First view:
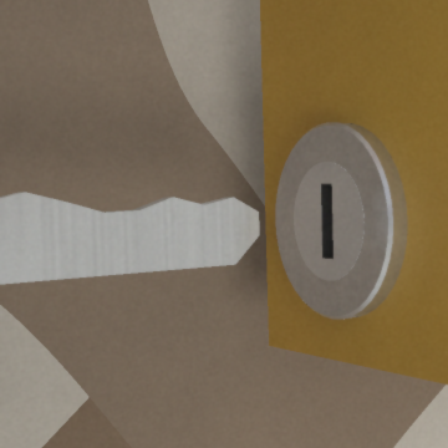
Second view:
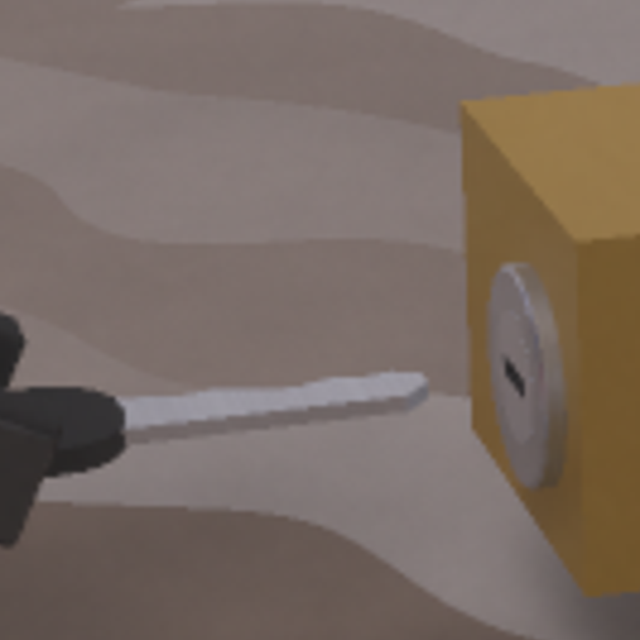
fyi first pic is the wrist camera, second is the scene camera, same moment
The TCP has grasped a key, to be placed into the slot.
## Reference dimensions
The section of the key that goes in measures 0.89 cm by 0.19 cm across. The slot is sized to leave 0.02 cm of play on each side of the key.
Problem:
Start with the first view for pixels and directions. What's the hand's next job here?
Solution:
It's lined up and straight, so slide it straight in.
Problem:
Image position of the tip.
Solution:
(254, 223)
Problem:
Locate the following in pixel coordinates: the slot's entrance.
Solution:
(327, 221)
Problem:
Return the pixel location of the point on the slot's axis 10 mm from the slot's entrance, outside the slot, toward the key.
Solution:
(253, 224)
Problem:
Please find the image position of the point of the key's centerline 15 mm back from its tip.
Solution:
(116, 229)
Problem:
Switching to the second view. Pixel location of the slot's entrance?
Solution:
(514, 377)
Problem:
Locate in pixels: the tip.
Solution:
(425, 386)
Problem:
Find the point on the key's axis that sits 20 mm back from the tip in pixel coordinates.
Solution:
(242, 407)
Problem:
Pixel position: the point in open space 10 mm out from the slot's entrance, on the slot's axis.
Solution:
(424, 387)
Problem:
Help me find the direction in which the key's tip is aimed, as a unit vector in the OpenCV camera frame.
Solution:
[0.98, -0.10, 0.18]
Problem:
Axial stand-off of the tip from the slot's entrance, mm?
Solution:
9.9 mm
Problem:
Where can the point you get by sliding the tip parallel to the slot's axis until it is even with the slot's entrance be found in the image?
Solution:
(514, 375)
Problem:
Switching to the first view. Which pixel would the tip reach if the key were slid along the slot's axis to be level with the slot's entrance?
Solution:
(328, 220)
